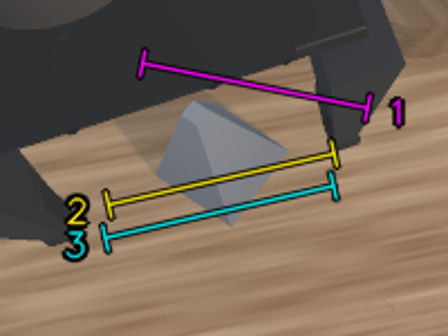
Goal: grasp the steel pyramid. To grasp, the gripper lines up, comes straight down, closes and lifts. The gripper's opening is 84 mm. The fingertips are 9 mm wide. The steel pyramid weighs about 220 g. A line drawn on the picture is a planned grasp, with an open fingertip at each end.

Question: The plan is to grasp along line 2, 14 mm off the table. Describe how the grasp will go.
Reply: It slips out as the fingers close.
